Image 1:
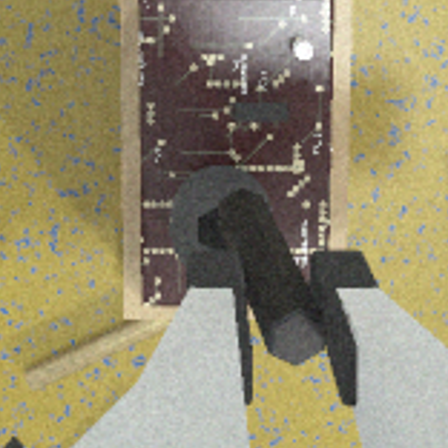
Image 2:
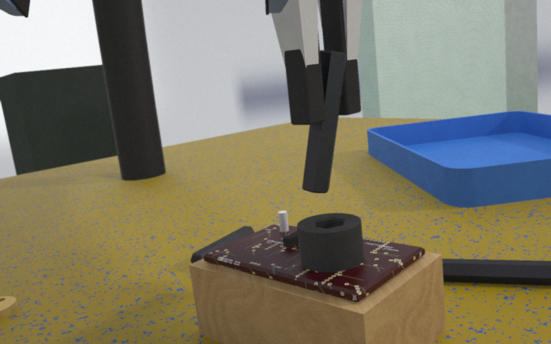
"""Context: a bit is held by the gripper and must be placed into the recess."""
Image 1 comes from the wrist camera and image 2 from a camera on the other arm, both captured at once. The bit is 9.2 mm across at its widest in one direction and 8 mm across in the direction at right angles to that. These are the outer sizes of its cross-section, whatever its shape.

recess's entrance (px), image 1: (222, 230)
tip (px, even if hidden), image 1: (240, 209)
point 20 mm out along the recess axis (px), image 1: (224, 265)
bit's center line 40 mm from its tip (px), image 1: (293, 329)
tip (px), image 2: (315, 190)
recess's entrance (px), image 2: (328, 222)
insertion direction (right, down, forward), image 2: [0.11, 0.97, 0.20]
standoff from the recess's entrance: 9 mm
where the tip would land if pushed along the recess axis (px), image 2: (318, 217)
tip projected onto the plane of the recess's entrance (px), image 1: (238, 196)

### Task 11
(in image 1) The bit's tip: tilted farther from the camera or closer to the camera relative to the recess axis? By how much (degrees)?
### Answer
closer, 10 degrees

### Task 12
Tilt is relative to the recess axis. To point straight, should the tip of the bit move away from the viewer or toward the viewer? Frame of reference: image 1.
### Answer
away

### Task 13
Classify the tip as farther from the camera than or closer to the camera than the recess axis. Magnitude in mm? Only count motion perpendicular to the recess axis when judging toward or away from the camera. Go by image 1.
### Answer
closer, 6 mm

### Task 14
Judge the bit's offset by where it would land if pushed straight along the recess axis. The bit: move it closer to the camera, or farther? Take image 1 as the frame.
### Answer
Farther

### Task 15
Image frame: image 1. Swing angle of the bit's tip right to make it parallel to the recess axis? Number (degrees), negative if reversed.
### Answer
8

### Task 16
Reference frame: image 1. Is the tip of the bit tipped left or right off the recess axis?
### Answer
left
